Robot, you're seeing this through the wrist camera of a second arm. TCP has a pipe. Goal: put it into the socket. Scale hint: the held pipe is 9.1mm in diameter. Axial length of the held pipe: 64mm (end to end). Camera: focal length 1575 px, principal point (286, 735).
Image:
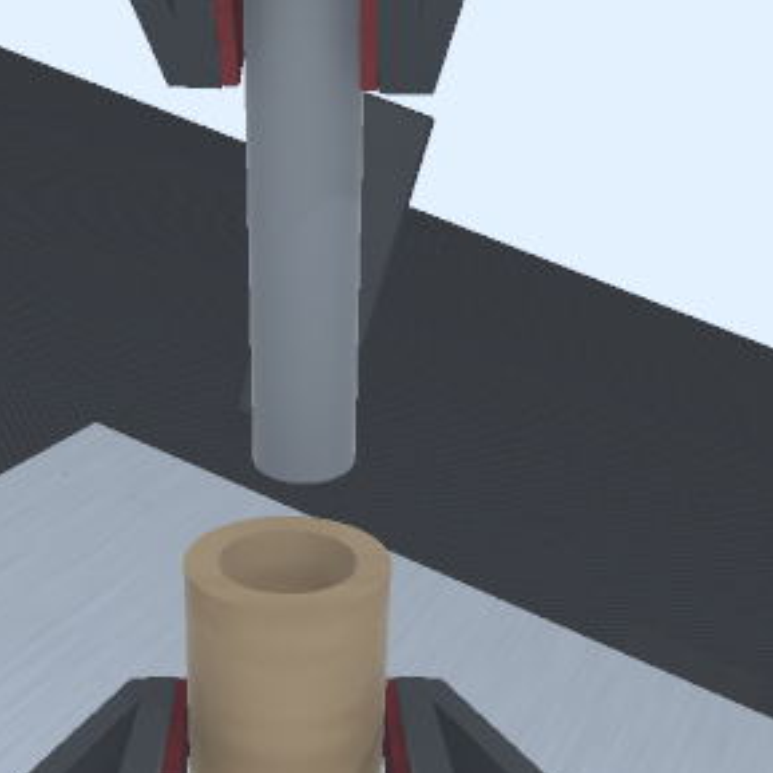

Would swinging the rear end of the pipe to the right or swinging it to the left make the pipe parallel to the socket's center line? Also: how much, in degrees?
1° right
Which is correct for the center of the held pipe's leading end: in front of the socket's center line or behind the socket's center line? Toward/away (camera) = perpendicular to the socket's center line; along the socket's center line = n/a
behind
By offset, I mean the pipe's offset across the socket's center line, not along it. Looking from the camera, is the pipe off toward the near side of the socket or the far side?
Far side
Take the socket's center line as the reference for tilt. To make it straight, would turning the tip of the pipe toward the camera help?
Yes
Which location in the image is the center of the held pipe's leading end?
(304, 457)
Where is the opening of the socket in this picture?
(287, 560)
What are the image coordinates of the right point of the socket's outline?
(357, 561)
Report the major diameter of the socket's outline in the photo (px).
140
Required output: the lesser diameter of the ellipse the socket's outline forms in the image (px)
63
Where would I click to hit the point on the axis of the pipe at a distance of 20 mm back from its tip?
(304, 240)
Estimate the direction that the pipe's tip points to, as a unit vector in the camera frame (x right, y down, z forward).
[0.01, 0.77, 0.64]
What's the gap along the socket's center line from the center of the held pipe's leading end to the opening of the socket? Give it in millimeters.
2.6 mm
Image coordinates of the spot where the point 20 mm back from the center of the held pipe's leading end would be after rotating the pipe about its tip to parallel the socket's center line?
(307, 230)
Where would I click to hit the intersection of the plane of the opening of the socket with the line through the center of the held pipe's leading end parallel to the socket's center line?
(303, 483)
